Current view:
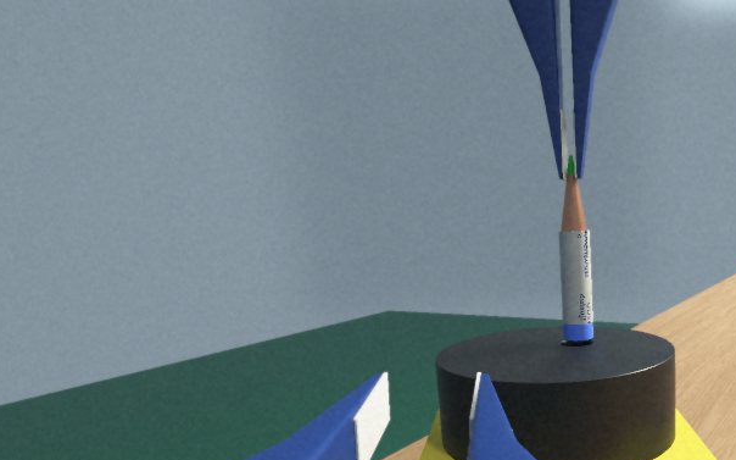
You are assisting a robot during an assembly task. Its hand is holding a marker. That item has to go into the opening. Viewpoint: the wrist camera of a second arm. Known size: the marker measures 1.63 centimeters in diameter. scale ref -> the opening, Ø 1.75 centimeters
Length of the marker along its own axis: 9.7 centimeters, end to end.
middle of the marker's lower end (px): (578, 339)
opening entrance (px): (575, 342)
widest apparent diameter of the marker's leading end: 26 px
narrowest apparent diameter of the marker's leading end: 5 px
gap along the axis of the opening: 1.7 mm
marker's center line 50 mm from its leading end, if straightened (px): (574, 247)
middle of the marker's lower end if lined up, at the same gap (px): (575, 339)

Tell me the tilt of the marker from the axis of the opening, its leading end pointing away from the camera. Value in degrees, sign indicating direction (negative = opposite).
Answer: -1

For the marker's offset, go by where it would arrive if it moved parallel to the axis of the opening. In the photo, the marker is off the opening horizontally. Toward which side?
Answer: The right side

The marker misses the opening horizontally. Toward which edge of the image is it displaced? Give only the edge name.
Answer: right
